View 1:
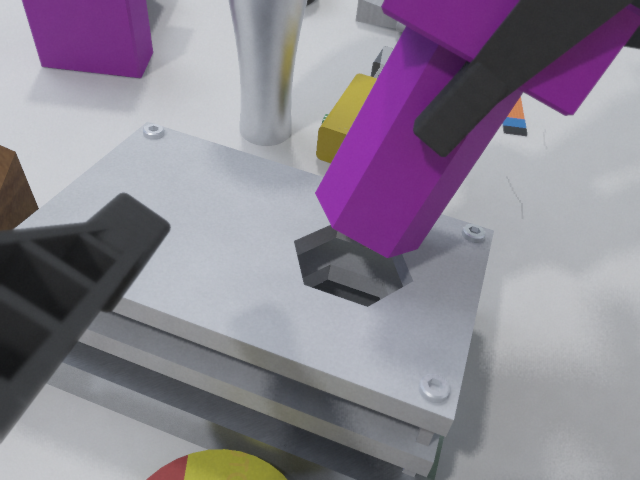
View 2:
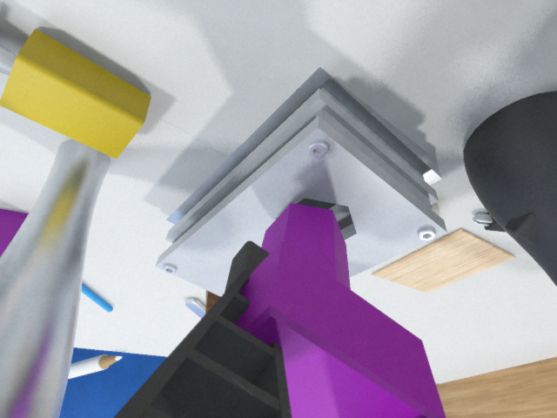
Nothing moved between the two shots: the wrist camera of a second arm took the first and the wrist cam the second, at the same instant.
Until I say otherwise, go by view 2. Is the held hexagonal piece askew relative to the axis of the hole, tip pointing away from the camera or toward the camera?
away
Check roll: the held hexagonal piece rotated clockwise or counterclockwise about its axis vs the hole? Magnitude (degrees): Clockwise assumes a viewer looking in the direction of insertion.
5° counterclockwise
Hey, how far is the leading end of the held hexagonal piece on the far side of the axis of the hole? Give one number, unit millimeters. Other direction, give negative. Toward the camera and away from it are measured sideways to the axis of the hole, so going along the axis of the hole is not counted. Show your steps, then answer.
View 2: tip at (305, 237), hole at (316, 225)
View 1: tip at (366, 221), hole at (352, 260)
Let g be the gap along the axis, d the offset away from view 2's camera, and s the offset to the right in view 2
s ≈ -4.0 mm
In view 2 it looks 4.4 mm out along the axis: 0.77 g + 0.64 d + 0.01 s = 4.4
In view 1 it looks 10.7 mm out along the axis: 0.76 g - 0.37 d - 0.54 s = 10.7
Solving: g = 9.2 mm, d = -4.2 mm
So: -4.2
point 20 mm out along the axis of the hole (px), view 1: (366, 199)
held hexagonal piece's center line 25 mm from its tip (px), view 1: (416, 139)
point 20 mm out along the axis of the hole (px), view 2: (315, 268)
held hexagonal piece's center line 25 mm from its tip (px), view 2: (302, 279)
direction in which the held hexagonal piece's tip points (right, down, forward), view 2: [0.11, -0.46, 0.88]
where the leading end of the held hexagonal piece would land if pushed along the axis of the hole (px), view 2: (306, 218)
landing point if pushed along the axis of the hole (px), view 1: (360, 248)
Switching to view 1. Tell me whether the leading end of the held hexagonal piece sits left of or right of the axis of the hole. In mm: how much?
1.2 mm right
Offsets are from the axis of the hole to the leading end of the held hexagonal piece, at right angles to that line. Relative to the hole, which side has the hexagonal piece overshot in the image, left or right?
Right
